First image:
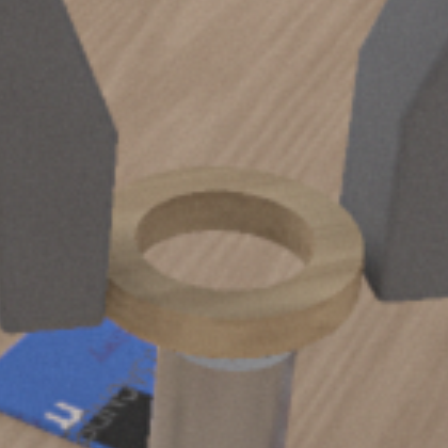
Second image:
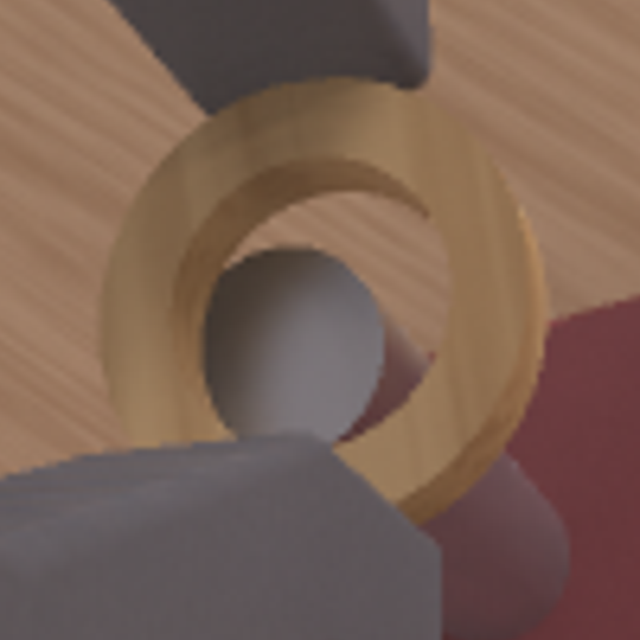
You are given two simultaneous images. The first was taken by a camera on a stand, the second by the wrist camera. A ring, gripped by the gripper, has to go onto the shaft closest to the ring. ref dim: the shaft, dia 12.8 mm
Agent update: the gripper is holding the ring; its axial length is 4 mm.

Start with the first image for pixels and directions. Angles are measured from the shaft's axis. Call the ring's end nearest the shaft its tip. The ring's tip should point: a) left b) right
a
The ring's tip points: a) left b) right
b
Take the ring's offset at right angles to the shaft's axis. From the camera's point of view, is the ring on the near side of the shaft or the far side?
The far side.
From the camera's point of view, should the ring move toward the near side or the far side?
Toward the near side.
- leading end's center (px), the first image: (222, 279)
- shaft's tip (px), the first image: (229, 329)
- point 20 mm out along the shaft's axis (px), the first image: (249, 141)
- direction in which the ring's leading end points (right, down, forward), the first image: [-0.06, 0.89, 0.44]
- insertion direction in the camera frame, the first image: [-0.09, 0.89, 0.44]
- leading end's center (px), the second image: (334, 334)
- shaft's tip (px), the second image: (281, 353)
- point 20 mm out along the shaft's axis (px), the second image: (142, 215)
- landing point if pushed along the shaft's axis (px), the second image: (349, 350)
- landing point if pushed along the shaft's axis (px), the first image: (220, 303)
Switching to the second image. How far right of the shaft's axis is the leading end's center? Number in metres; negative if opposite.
+0.0043
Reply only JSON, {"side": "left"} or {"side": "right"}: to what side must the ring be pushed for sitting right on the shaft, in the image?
{"side": "left"}
